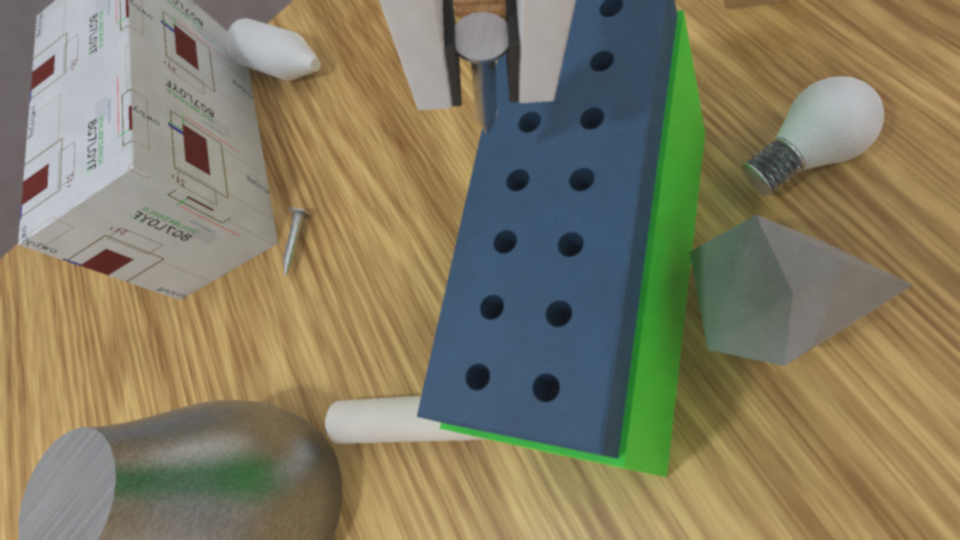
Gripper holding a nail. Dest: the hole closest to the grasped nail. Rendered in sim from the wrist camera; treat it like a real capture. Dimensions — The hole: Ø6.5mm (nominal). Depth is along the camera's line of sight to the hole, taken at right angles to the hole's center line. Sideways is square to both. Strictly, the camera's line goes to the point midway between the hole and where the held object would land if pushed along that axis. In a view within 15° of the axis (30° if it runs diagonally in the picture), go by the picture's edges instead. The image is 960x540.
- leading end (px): (487, 133)
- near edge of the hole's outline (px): (523, 188)
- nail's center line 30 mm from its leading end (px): (482, 47)
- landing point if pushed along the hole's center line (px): (515, 169)
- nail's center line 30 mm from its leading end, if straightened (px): (425, 52)
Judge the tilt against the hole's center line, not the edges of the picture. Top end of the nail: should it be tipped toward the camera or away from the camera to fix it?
away
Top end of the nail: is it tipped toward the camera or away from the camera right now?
toward
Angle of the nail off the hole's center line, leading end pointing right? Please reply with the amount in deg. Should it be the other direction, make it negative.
-17.3
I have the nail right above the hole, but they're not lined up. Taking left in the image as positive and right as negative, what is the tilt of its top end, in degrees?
-17.3°
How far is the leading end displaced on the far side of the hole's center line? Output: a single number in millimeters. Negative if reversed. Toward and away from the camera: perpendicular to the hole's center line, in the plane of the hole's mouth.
3
